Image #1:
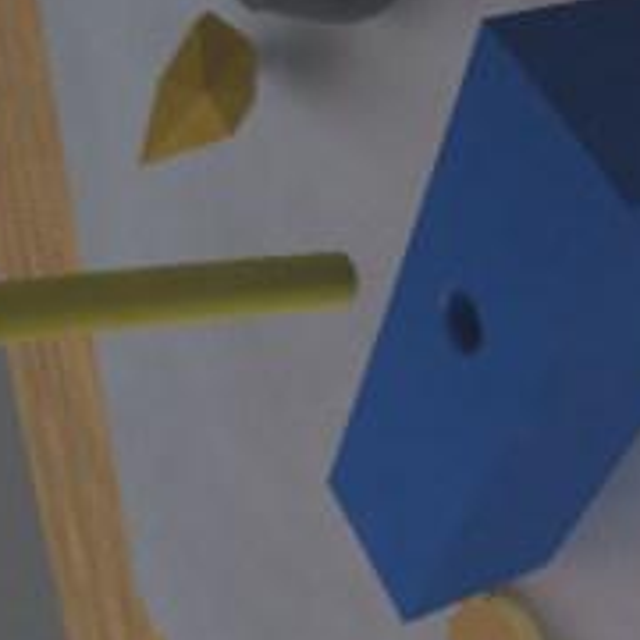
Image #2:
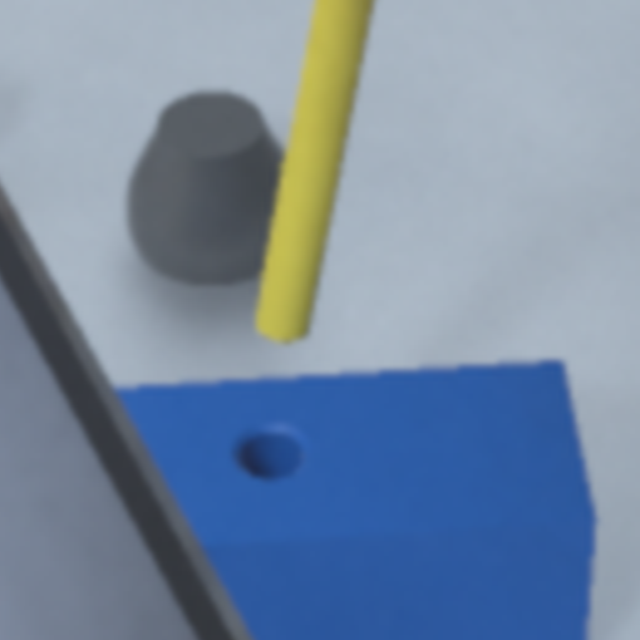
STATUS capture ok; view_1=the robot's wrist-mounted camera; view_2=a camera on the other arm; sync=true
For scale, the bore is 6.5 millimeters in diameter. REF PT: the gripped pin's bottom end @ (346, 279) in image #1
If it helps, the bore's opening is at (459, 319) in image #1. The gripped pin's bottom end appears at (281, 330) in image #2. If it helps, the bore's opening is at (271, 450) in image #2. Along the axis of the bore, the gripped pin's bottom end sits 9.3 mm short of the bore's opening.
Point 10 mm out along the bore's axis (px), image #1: (372, 348)
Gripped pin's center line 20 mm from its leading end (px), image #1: (155, 296)
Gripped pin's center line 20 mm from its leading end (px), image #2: (314, 161)
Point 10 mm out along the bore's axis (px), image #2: (268, 377)
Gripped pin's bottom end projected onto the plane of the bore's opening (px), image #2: (283, 398)
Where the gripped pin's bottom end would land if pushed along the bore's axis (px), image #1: (427, 254)
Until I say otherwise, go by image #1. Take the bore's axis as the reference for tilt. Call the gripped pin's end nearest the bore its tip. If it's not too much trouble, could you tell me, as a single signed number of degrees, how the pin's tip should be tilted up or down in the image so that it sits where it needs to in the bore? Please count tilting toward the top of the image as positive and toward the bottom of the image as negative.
+10.7°
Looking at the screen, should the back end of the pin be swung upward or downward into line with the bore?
downward
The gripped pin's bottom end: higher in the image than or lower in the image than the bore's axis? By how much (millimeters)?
7.1 mm higher
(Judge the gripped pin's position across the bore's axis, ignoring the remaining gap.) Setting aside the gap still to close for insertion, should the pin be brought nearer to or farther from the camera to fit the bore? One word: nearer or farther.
nearer
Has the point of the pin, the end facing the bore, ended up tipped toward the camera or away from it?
Away from it
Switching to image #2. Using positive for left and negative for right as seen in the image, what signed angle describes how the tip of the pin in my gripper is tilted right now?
10.2°
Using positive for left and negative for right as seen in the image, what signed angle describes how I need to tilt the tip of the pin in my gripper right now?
-10.2°
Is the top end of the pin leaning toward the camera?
No
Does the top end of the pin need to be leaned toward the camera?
Yes
